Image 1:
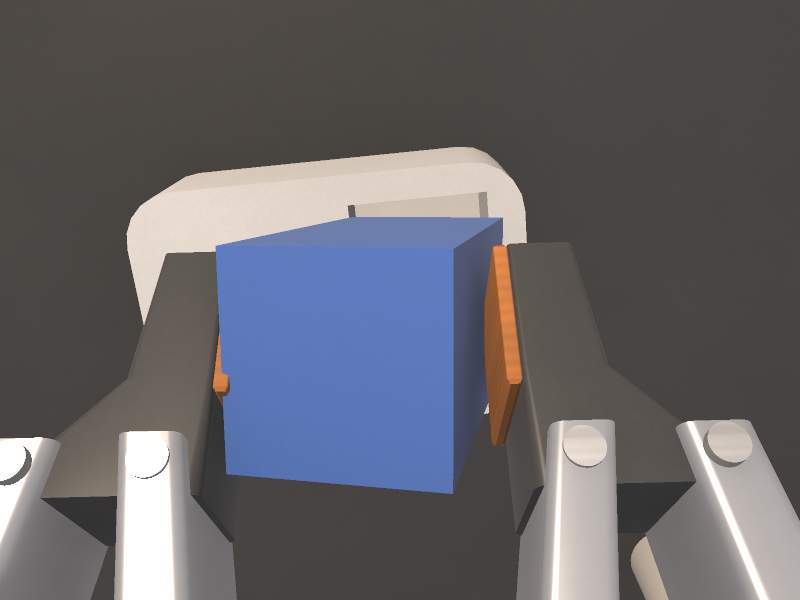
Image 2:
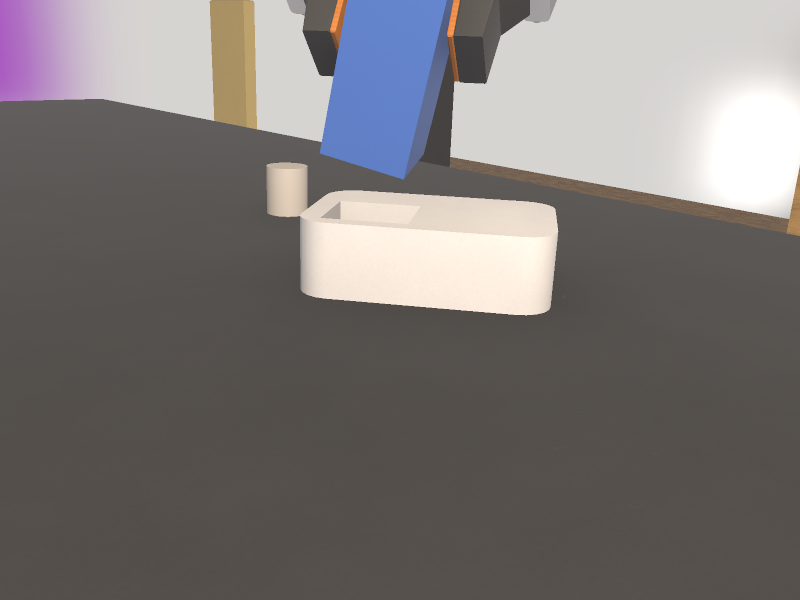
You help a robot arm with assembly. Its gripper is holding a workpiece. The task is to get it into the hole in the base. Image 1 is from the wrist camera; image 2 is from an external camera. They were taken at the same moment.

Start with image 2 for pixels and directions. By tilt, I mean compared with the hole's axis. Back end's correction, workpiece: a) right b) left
b
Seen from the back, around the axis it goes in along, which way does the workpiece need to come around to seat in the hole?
Counterclockwise
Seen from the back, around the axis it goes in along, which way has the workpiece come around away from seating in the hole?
Clockwise
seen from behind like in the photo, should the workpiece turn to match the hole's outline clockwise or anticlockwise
anticlockwise
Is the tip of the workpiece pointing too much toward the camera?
No
